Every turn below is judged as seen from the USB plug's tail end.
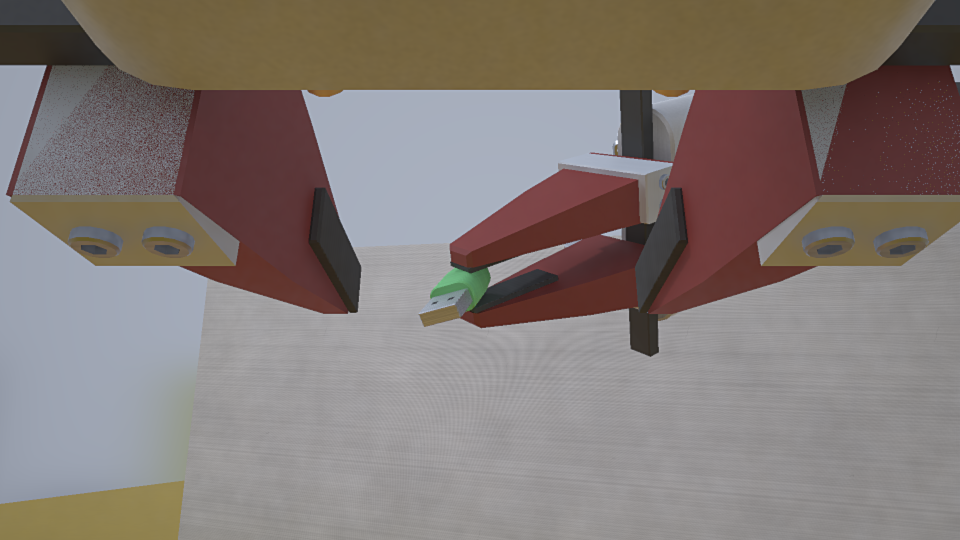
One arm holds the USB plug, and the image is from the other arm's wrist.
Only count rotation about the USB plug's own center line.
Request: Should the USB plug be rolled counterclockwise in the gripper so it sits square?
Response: Yes
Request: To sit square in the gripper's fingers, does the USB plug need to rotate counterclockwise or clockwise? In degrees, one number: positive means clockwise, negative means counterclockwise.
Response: -15
